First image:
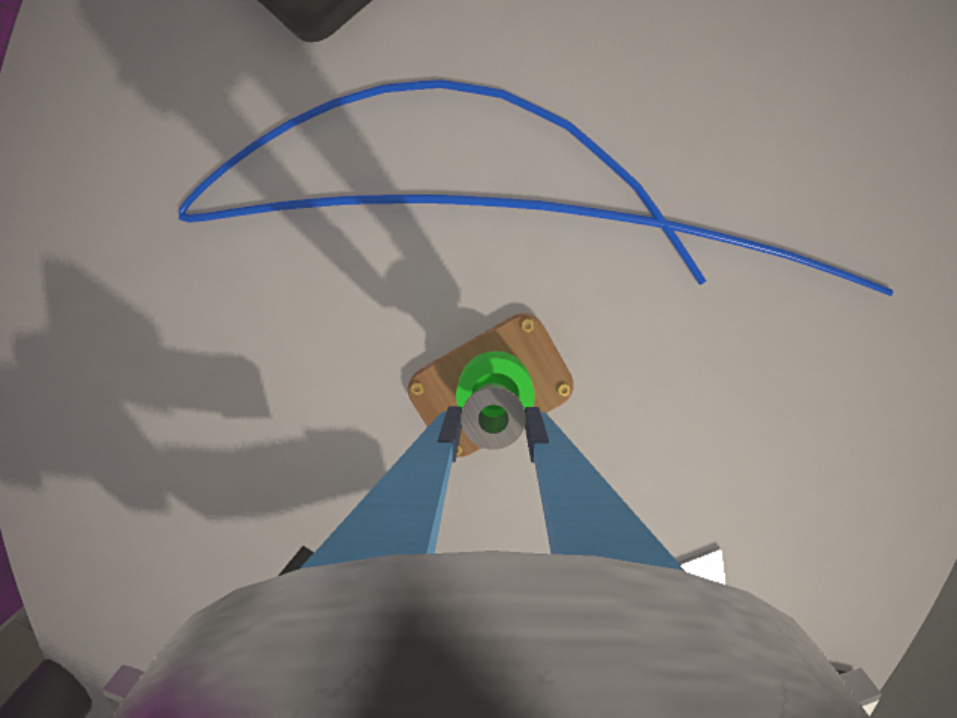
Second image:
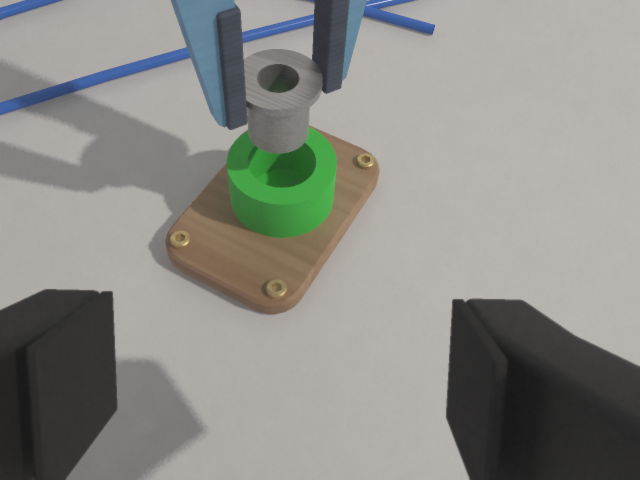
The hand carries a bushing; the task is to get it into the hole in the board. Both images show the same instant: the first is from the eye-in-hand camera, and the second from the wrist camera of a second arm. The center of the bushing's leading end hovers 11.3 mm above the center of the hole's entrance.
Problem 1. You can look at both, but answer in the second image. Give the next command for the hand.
It's lined up and straight, so guide it straight in.
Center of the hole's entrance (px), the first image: [495, 396]
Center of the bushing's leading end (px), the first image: [493, 404]
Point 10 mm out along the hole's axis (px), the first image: [495, 404]
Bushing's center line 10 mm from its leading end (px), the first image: [493, 412]
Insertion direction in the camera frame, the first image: [0.00, -0.21, 0.98]
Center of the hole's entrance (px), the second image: [282, 161]
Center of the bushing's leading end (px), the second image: [278, 130]
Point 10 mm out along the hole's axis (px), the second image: [281, 134]
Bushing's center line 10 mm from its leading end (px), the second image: [278, 101]
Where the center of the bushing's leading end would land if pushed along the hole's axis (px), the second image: [278, 160]
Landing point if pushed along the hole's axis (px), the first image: [493, 395]
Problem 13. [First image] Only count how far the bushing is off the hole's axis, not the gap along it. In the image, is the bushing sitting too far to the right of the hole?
No
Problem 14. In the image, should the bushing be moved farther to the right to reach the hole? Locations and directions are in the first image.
Yes
